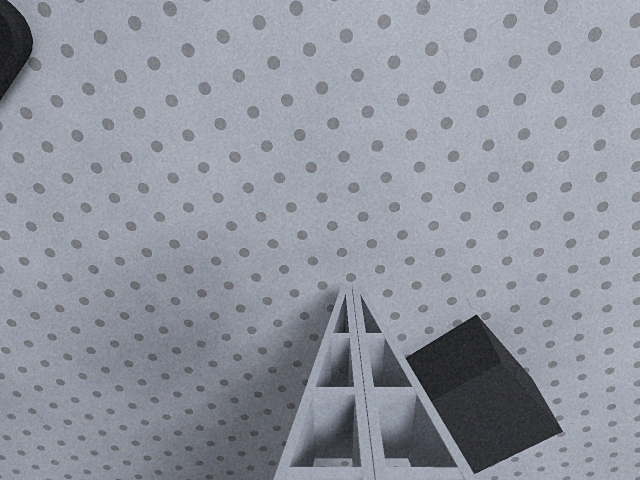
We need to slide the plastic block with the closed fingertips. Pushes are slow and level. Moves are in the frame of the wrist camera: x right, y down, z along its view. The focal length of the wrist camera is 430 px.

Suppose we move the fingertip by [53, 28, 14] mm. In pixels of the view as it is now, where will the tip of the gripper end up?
[479, 370]

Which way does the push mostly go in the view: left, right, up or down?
right

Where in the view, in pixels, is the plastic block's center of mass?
[472, 396]

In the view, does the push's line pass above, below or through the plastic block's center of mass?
Above it

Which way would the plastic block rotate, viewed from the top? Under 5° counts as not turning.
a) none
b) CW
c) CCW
b
